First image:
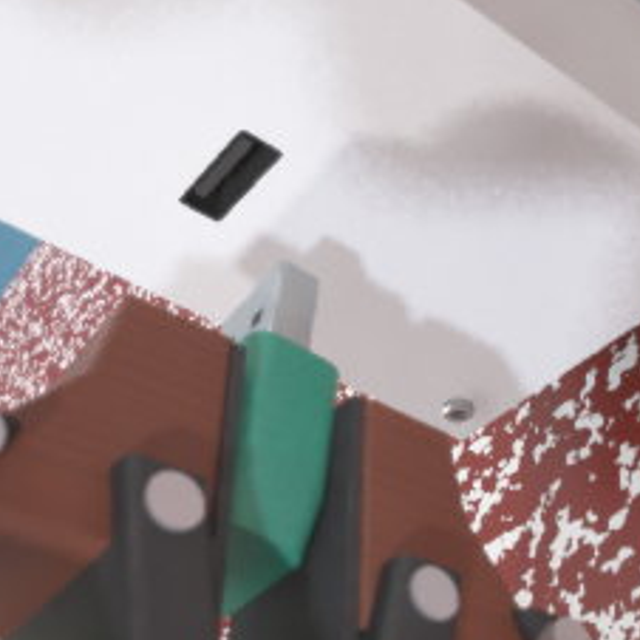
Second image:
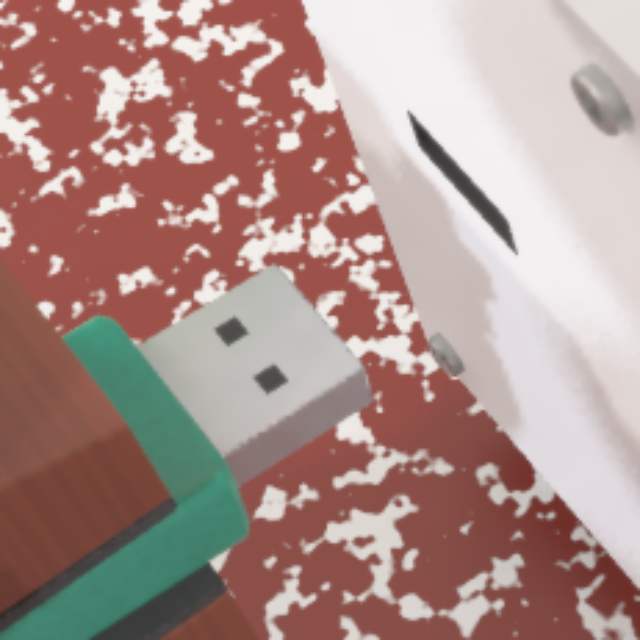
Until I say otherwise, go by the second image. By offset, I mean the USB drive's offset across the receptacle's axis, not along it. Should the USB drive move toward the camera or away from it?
toward

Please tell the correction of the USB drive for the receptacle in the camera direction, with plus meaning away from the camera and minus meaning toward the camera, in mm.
-5 mm

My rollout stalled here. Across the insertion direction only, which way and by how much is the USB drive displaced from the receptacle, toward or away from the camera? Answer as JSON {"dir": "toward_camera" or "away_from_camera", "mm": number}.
{"dir": "away_from_camera", "mm": 5}

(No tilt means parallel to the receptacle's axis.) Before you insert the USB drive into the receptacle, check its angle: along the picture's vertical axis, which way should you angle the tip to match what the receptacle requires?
Up

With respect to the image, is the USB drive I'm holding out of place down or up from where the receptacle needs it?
down

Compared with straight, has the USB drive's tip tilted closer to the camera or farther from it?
Farther from the camera.

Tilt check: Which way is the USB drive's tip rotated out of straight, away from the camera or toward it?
The tip is rotated 4° away from the camera.
